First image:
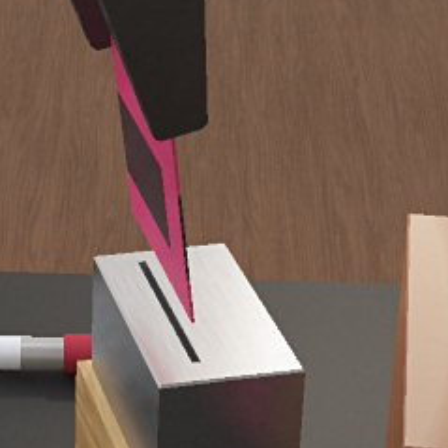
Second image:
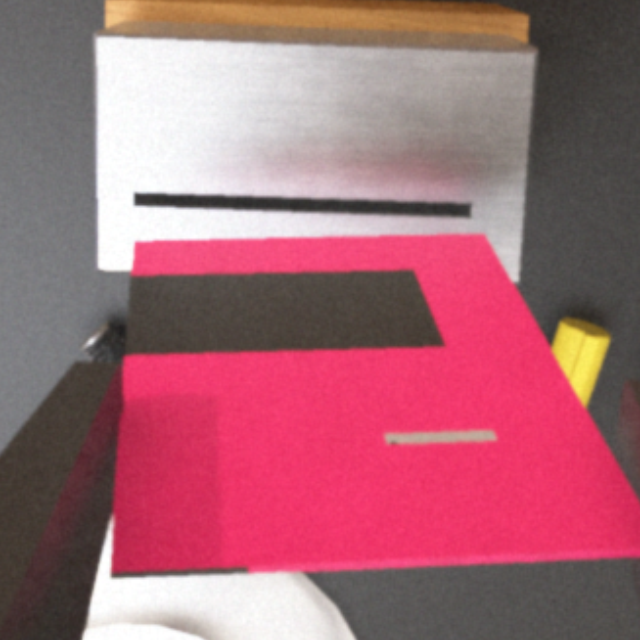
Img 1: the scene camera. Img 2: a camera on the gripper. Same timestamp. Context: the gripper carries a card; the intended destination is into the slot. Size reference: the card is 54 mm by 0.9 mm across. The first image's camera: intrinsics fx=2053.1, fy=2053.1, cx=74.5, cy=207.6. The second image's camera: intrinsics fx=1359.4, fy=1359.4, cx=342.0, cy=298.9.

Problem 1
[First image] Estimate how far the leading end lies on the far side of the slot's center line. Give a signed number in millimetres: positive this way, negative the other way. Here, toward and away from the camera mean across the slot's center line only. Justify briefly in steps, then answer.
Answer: Leading end at [162, 265], slot at [168, 309]
Gap along the axis ≈ 14.7 mm
Pushed straight in, it lands at [160, 313]
Its miss has a component of 3.9 px towards the camera
Scale that way ≈ 1.86 px/mm
Offset = 3.9 / 1.86 = 2.1 mm
=> -2.1
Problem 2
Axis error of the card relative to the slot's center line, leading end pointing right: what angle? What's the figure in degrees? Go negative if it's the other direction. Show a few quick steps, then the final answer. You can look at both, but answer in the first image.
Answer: Leading end at [162, 265]
30 mm back along its center line: [151, 172]
If it were straight, that would be at [166, 163]
The difference has a component of 14.3 px left
At about 3.88 px/mm, that's 14.3 / 3.88 = 3.7 mm
Its rear end leans asin(3.7 / 30) = 7° that way, so its leading end points right
=> 7
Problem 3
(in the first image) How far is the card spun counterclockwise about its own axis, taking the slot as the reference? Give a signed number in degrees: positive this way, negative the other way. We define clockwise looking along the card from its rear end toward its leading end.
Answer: 1
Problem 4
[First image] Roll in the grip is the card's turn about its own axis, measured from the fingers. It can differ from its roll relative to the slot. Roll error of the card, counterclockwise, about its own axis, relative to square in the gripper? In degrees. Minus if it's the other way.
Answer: 0
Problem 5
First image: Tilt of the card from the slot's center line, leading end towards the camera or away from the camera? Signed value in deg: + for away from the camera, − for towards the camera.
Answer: 8
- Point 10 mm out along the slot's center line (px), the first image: [169, 277]
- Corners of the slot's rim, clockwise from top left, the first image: [137, 261], [145, 261], [200, 361], [192, 362]
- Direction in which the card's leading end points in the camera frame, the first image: [0.12, 0.81, 0.57]
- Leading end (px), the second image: [311, 238]
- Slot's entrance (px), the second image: [303, 205]
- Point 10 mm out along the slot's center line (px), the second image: [302, 216]
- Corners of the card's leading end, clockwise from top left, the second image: [142, 238], [475, 233], [475, 238], [142, 244]
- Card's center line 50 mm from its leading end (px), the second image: [349, 390]
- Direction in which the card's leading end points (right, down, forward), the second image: [-0.11, -0.40, 0.91]
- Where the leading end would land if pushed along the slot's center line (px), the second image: [311, 219]
